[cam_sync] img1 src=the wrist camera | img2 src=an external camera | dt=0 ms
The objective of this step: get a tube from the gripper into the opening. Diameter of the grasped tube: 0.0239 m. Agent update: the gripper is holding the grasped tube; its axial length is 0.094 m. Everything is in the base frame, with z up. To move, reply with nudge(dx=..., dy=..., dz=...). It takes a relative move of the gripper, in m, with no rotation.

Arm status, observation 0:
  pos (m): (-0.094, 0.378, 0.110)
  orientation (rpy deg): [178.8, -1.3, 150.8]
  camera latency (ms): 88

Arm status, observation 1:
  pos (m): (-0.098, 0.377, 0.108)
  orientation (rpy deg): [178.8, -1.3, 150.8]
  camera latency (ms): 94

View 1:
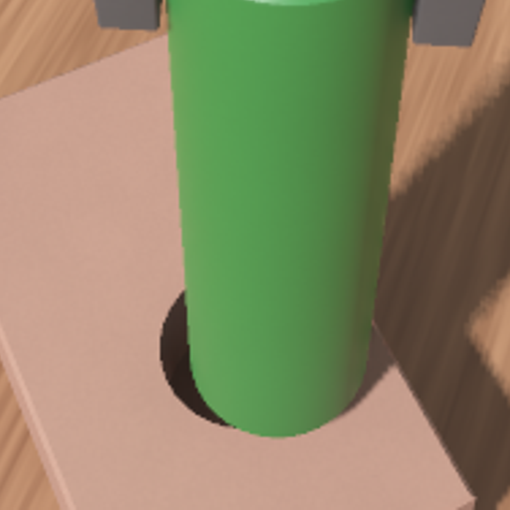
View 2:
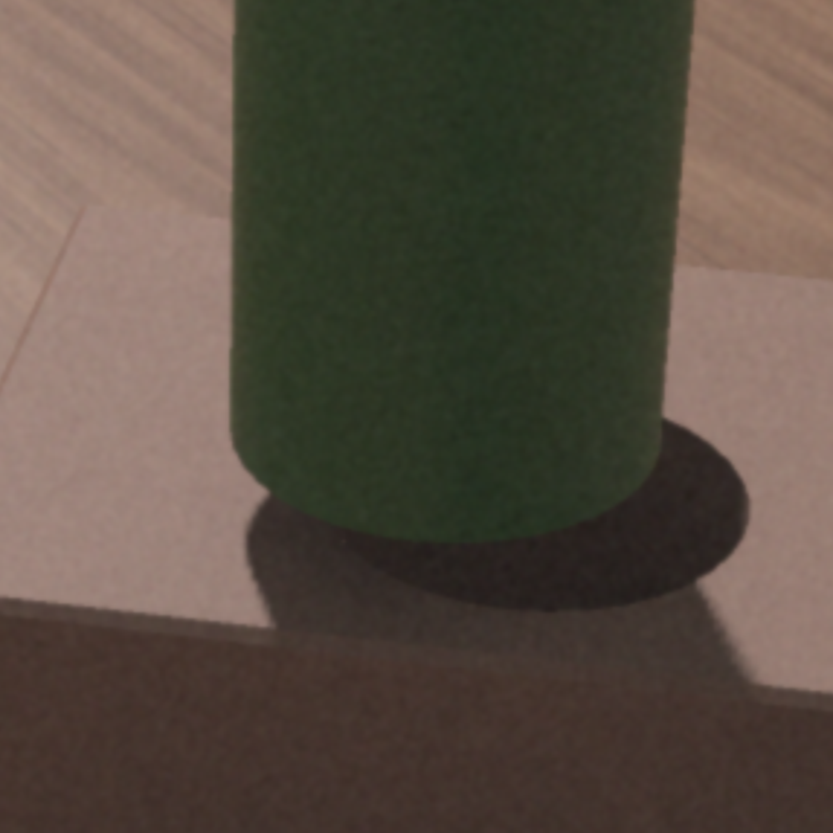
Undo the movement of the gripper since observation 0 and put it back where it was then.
nudge(dx=0.004, dy=0.001, dz=0.002)

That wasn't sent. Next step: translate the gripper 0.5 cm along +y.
nudge(dx=0.000, dy=0.005, dz=0.000)
